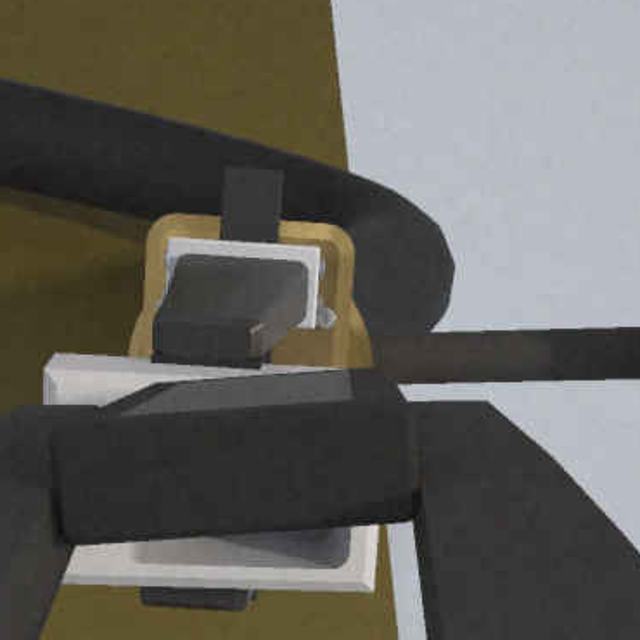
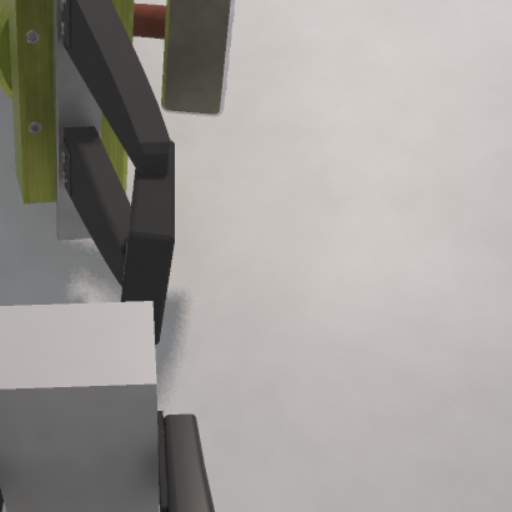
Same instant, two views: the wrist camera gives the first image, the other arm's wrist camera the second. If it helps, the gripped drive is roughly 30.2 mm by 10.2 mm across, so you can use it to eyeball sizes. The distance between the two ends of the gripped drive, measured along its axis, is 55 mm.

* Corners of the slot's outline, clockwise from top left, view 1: (127, 478), (354, 487), (348, 569), (123, 563)
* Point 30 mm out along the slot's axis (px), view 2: (62, 277)

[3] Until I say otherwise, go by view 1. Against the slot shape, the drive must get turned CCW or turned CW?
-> CW

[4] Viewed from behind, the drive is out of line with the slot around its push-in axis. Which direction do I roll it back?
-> Clockwise
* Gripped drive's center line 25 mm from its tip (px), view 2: (147, 239)
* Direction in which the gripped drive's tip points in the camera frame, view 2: [-0.03, 0.57, -0.82]
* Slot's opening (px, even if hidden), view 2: (54, 370)

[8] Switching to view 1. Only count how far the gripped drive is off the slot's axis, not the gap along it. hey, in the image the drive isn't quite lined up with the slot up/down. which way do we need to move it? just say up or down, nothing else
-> down
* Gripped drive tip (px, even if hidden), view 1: (271, 415)
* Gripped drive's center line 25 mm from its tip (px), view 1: (258, 436)
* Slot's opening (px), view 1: (239, 524)

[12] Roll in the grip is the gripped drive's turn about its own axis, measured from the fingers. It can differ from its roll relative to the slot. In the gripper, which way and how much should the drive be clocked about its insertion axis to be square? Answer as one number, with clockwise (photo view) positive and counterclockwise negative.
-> 3°

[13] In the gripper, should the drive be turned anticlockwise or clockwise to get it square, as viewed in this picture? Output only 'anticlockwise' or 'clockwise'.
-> clockwise
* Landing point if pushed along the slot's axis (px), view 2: (146, 363)

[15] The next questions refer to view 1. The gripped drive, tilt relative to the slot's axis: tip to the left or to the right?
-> Right

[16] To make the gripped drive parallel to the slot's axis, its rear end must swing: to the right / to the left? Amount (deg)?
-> Right, 8°
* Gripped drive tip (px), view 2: (144, 293)
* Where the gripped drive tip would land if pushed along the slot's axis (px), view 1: (257, 391)

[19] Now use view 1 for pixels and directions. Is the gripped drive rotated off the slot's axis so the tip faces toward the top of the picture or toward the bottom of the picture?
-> Down

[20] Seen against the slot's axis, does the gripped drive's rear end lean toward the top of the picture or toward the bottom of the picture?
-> Up
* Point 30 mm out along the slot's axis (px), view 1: (256, 583)
